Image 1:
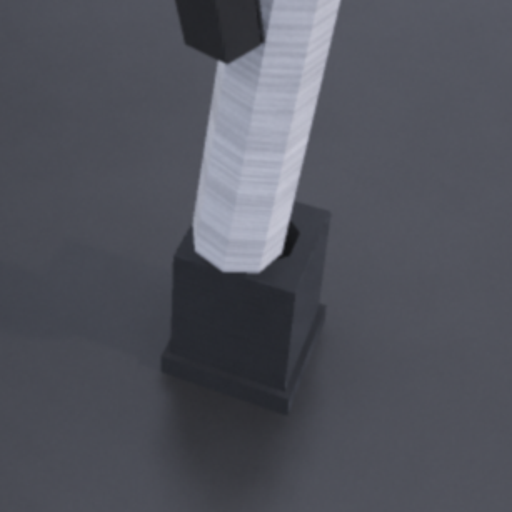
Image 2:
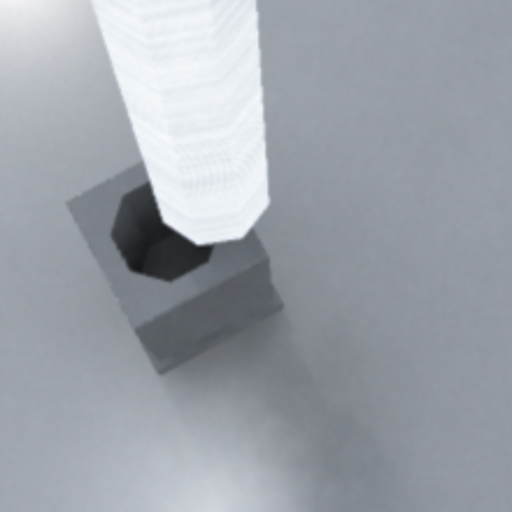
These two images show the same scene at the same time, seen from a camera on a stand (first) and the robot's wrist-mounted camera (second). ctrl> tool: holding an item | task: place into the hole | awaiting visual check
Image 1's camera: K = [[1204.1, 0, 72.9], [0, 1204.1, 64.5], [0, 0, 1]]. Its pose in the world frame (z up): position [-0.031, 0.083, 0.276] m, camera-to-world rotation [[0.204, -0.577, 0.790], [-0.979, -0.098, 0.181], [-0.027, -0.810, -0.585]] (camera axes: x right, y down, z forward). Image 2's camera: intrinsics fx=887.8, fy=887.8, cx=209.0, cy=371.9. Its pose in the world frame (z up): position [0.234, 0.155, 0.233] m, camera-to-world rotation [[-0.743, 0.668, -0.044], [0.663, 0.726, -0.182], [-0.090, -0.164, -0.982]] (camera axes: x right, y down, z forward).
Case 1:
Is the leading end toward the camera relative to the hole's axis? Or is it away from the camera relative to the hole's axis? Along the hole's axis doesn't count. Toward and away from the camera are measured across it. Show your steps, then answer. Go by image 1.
Image 1: leading end at [236, 241], hole at [253, 232]
Image 2: leading end at [213, 195], hole at [165, 228]
Let g be the gap along the axis, d the offset away from image 1's camera, and s the offset to the right in image 1
s ≈ -4.5 mm
In image 1 it looks -2.7 mm out along the axis: 0.73 g + 0.69 d + 0.01 s = -2.7
In image 2 it looks 12.2 mm across the axis (right is positive): -0.93 d - 0.36 s = 12.2
Solving: g = 7.1 mm, d = -11.4 mm
Answer: Toward
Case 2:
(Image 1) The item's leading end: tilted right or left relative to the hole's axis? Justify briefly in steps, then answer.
Leading end at [236, 241]
50 mm back along its center line: [263, 100]
If it were straight, that would be at [247, 88]
The difference has a component of 17.1 px right
At about 4.28 px/mm, that's 17.1 / 4.28 = 4.0 mm
Its rear end leans asin(4.0 / 50) = 5° that way, so its leading end points left
Answer: Left
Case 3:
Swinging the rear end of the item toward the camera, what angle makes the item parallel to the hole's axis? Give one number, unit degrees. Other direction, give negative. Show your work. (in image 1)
If it were straight, the item would be seen about 46° from end-on
It's seen about 42° from end-on
Its rear end leans 46 - 42 = 4° toward the camera, so its leading end points away from the camera
Answer: -4
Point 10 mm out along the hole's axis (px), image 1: [256, 205]
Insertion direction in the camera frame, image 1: [0.03, 0.81, 0.59]
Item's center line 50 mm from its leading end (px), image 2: [185, 50]
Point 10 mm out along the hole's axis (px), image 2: [158, 212]
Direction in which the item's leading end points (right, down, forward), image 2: [0.09, 0.27, 0.96]
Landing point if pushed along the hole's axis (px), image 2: [216, 206]
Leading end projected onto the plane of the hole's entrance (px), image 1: [234, 260]
